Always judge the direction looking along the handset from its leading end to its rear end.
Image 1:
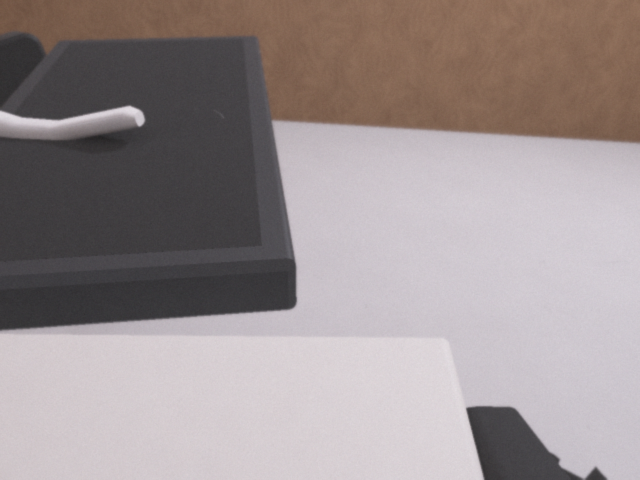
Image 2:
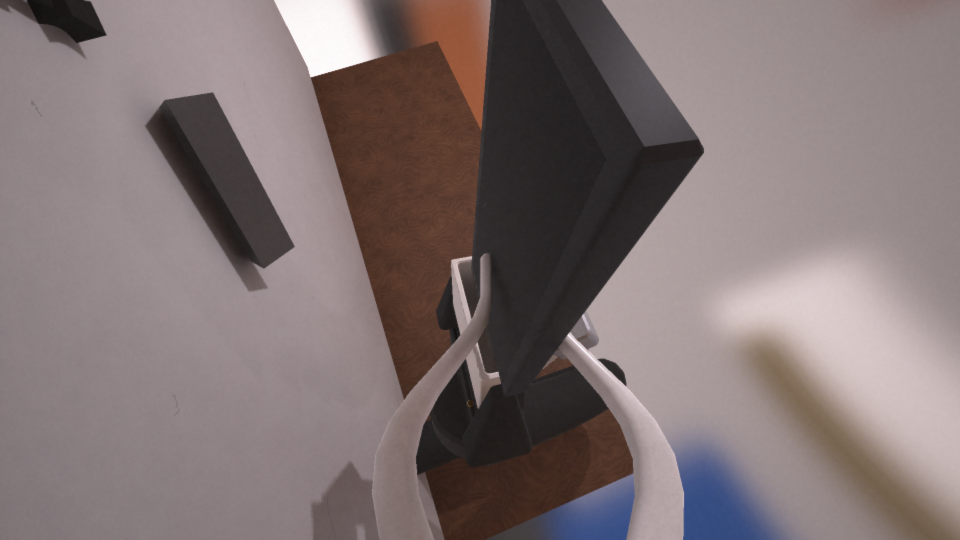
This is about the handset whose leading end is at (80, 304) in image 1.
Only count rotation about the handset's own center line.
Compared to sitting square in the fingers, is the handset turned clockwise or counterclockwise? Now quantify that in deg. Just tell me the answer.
Clockwise, 13.4 deg
